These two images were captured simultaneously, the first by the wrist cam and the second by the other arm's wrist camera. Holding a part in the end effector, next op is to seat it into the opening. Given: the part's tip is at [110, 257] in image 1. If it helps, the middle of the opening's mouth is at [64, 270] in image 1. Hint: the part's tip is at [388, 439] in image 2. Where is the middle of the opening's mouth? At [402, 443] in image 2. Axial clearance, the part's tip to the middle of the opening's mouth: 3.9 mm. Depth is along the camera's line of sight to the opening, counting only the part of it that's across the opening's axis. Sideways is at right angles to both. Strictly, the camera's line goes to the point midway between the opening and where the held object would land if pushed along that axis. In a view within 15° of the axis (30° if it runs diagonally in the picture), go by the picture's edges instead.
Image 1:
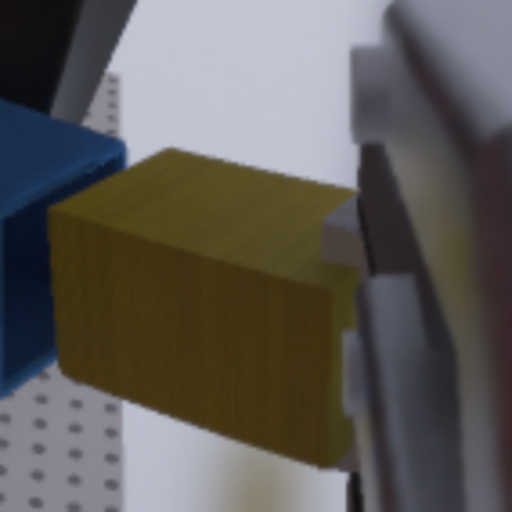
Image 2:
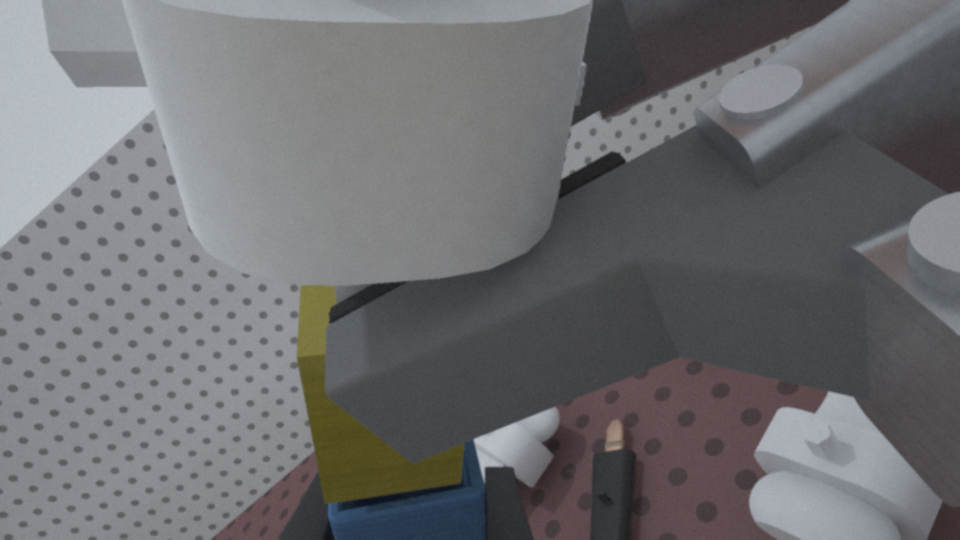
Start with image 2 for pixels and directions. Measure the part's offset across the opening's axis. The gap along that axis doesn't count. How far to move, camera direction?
2.1 mm away from the camera.

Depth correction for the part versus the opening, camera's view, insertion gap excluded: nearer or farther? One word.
farther

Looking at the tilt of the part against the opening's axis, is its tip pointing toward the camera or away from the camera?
away

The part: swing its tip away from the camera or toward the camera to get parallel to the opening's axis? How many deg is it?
toward, 5°

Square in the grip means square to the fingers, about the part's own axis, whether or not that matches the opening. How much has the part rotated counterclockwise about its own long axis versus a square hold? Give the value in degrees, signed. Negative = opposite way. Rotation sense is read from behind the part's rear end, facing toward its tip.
1

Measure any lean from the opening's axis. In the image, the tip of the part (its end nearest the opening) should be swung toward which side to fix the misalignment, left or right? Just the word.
right

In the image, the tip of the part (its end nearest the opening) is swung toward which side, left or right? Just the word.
left
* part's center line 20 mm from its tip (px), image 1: [304, 315]
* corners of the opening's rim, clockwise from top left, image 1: [5, 221], [120, 157], [113, 309], [5, 385]
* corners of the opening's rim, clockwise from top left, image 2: [341, 408], [451, 391], [471, 484], [341, 508]
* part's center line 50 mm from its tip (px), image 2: [370, 80]
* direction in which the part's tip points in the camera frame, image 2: [-0.07, 0.78, 0.62]
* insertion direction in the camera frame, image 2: [0.01, 0.83, 0.56]
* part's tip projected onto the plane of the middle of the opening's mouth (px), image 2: [391, 458]
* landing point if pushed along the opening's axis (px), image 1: [74, 244]

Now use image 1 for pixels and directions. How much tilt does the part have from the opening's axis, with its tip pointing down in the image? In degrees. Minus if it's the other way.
2

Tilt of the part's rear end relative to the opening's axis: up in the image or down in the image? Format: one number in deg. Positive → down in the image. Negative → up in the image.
-2
